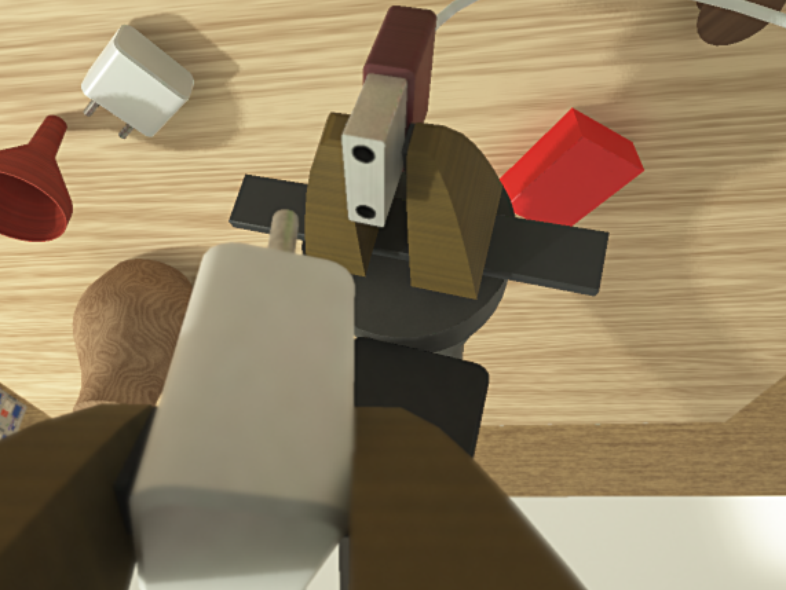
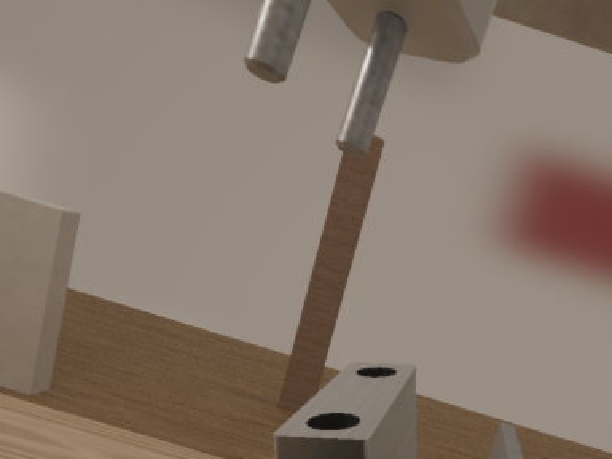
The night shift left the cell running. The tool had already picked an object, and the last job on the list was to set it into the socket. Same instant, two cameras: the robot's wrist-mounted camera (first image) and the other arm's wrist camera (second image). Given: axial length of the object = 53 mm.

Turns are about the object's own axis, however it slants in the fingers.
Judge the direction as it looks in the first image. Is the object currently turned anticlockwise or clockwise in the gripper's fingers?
clockwise

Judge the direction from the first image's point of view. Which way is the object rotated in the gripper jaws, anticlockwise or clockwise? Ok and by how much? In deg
clockwise, 14.4°
